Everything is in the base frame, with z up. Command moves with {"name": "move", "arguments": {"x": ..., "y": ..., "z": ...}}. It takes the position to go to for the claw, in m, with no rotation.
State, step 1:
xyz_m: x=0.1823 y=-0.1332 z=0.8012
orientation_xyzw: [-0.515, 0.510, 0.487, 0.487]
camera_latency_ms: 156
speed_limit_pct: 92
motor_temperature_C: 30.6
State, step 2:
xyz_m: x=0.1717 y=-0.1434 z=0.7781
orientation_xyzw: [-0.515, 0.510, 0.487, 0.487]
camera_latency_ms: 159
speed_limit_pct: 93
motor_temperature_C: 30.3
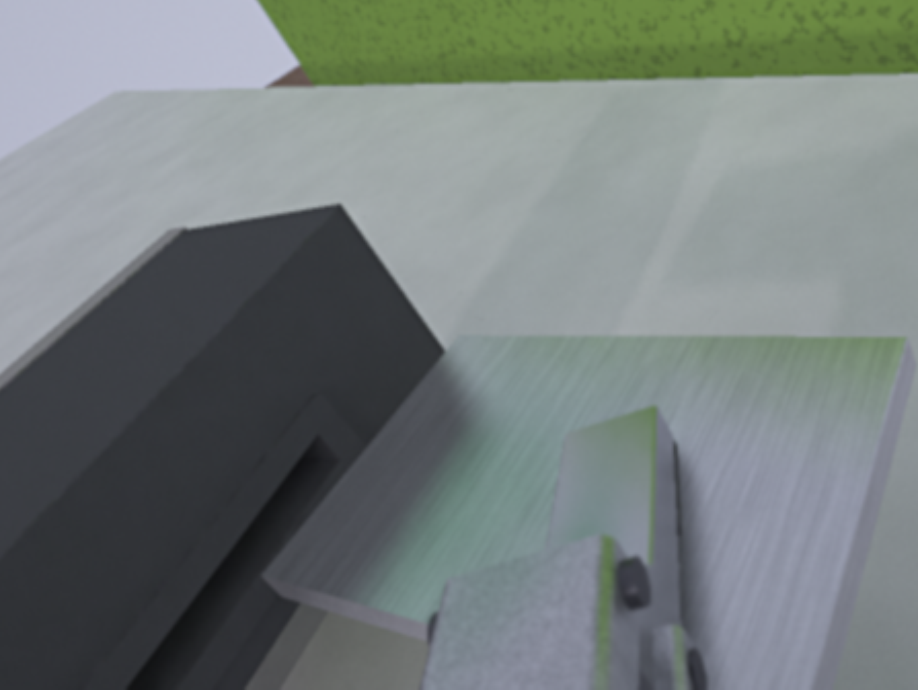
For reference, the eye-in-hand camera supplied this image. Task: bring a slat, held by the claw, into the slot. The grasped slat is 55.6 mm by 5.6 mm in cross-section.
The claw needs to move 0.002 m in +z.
{"name": "move", "arguments": {"x": 0.1717, "y": -0.1434, "z": 0.7801}}
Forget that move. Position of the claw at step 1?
x=0.1823 y=-0.1332 z=0.8012
